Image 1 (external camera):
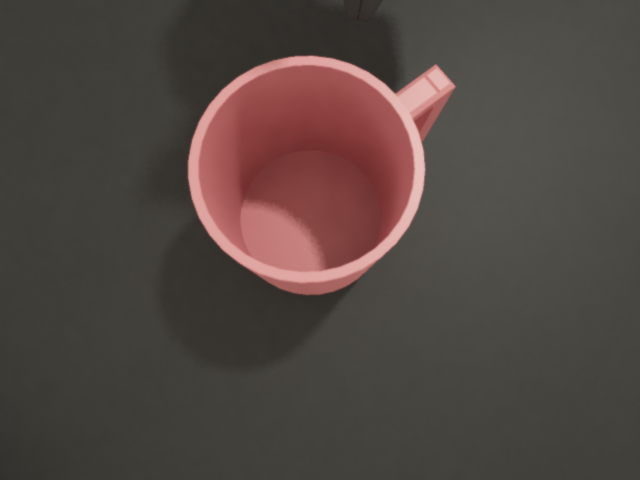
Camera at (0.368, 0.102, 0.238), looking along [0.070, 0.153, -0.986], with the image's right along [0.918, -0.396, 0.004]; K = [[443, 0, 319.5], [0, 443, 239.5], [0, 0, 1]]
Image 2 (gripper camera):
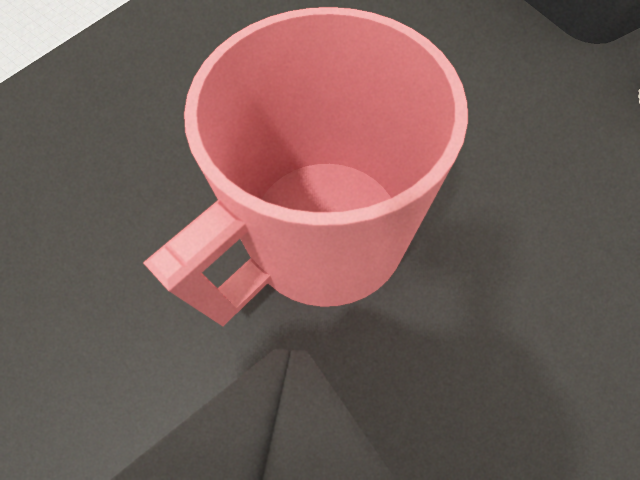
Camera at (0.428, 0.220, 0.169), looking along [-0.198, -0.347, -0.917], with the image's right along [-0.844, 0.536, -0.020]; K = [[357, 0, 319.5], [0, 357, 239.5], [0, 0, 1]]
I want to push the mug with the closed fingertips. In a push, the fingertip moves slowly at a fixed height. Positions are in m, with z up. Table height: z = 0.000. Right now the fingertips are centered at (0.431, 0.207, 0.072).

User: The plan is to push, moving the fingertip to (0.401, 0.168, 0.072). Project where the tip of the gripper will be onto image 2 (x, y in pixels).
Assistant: (310, 193)

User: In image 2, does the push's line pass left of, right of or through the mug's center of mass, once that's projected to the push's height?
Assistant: Through it

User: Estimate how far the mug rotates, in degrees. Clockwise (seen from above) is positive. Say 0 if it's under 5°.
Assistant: 0

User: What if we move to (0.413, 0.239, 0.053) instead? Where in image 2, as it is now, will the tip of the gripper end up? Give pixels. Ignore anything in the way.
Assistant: (407, 423)

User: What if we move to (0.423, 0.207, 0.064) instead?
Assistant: (317, 343)

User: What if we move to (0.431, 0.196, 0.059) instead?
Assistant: (277, 329)

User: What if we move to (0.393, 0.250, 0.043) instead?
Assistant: (473, 418)

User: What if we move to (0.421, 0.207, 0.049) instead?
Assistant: (324, 345)

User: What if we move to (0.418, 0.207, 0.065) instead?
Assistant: (332, 332)
